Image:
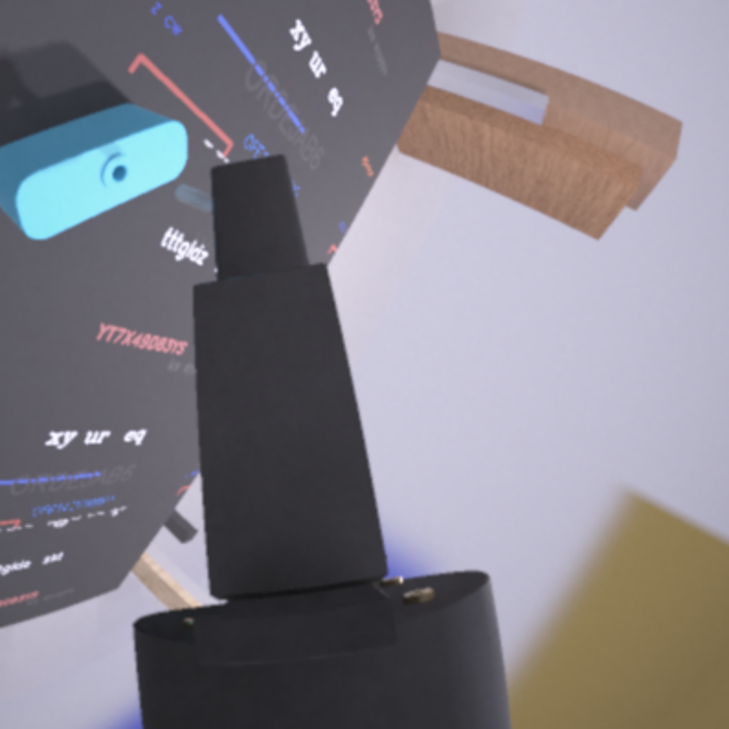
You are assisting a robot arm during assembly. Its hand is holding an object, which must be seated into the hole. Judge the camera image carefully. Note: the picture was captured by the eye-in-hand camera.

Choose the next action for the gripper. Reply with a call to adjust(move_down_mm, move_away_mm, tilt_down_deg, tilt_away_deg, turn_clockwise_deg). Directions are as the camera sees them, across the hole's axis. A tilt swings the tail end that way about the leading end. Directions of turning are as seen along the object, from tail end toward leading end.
adjust(4.8, -8.8, 4, 13, 0)
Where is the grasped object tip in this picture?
(182, 193)
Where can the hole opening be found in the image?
(119, 173)
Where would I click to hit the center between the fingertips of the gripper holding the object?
(257, 205)
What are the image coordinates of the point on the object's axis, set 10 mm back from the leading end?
(198, 199)
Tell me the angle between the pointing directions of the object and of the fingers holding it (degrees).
43.4
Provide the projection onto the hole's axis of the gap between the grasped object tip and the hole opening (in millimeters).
24
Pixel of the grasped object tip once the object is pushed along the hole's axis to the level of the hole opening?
(141, 170)
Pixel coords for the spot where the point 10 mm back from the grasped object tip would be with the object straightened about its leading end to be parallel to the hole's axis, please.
(202, 203)
